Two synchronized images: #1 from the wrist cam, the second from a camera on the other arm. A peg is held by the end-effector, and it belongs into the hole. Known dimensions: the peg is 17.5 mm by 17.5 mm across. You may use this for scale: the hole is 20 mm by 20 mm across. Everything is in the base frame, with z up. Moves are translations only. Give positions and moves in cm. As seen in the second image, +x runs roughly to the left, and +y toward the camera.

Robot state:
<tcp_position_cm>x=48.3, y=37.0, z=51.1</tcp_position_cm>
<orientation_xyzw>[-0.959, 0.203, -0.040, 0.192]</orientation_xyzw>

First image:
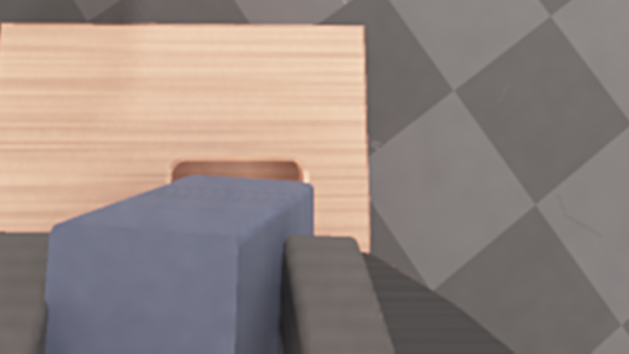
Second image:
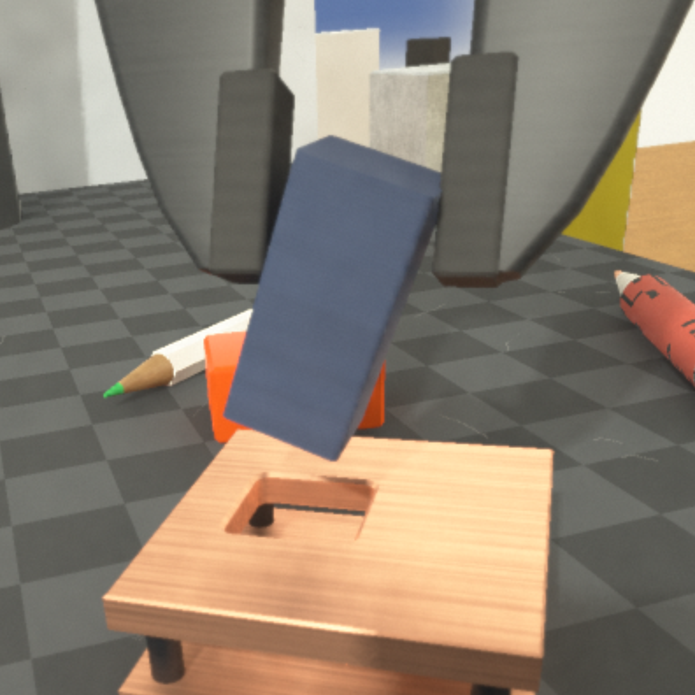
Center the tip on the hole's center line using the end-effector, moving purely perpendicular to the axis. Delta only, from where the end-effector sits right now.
x=0.0, y=0.0, z=0.0
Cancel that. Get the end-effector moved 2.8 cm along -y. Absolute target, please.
x=48.3, y=34.2, z=51.1
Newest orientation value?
[-0.959, 0.203, -0.040, 0.192]
